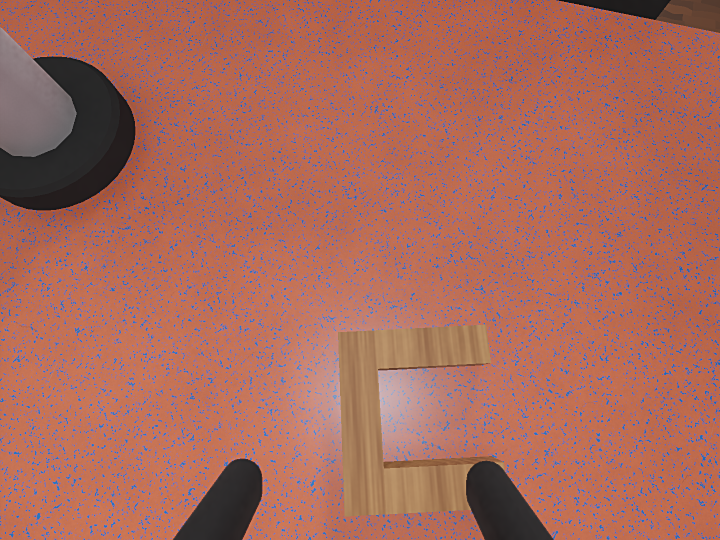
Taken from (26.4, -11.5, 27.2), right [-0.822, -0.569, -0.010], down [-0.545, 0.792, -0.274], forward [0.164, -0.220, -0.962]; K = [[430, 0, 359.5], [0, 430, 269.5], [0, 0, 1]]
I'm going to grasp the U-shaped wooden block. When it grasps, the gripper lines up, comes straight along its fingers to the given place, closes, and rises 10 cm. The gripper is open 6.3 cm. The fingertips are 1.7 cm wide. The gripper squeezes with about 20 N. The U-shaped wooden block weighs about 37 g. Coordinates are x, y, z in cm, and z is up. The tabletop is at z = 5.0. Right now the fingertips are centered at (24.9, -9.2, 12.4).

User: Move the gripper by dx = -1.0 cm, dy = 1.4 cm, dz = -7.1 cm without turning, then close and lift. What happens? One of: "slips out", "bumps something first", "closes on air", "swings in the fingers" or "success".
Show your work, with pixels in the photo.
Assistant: Open fingertips: (295, 493) and (432, 494)
Their height above the table: 0.3 cm
Way in: a finger hits the U-shaped wooden block at (442, 511).
Answer: bumps something first

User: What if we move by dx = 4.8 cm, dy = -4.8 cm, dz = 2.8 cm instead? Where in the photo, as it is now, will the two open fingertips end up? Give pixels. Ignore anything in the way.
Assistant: (215, 253) and (429, 254)
